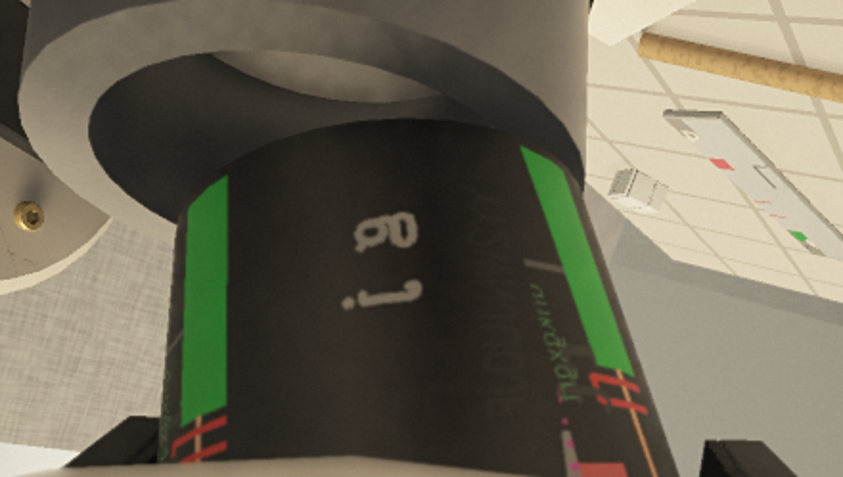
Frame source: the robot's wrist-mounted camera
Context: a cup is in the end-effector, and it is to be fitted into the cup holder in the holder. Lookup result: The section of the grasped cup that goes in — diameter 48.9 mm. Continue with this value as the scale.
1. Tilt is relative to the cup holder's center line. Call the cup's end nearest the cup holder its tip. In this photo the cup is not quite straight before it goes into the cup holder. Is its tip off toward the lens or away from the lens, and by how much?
Away from the lens, 5.7°
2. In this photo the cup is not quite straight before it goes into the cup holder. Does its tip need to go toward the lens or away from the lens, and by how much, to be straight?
Toward the lens, 5.7°
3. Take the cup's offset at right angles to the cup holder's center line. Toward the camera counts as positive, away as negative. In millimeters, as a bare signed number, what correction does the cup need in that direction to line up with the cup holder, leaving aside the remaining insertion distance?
-1.9
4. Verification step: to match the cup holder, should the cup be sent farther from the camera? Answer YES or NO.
YES
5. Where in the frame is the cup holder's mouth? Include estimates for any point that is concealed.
[320, 187]
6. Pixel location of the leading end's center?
[386, 244]
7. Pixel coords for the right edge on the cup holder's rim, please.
[524, 211]
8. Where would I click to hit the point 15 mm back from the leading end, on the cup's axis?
[402, 358]
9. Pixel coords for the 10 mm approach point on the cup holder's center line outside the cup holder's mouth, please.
[315, 262]
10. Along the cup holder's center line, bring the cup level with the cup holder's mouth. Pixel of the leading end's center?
[390, 188]
